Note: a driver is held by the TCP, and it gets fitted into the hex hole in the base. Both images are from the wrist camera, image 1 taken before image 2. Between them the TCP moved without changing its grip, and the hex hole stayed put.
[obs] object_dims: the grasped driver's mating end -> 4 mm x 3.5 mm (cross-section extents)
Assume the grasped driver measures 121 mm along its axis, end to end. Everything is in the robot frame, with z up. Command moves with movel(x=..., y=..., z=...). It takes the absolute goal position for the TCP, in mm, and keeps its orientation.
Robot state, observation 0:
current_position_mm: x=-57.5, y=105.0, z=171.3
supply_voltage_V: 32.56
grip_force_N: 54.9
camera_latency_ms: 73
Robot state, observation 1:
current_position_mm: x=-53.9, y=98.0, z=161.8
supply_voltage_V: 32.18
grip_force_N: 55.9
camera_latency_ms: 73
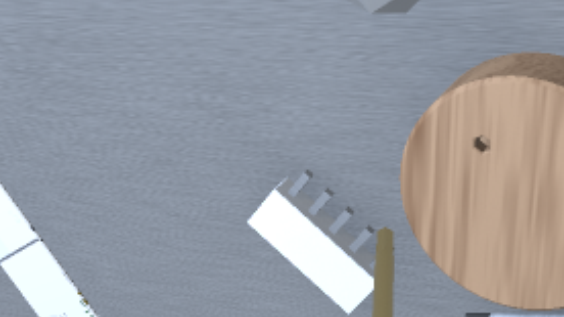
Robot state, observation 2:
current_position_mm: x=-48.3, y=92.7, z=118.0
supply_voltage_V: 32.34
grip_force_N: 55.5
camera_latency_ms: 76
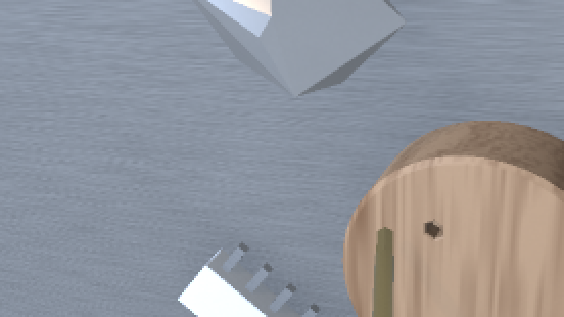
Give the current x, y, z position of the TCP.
x=-48.3, y=92.7, z=118.0
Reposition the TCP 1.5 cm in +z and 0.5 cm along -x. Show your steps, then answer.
Now at x=-48.3, y=92.7, z=118.0
Move by x=-5.0, y=0.0, z=15.0
x: -48.3 - 5.0 = -53.3
y: 92.7 + 0.0 = 92.7
z: 118.0 + 15.0 = 133.0
Answer: movel(x=-53.3, y=92.7, z=133.0)
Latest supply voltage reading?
32.34 V
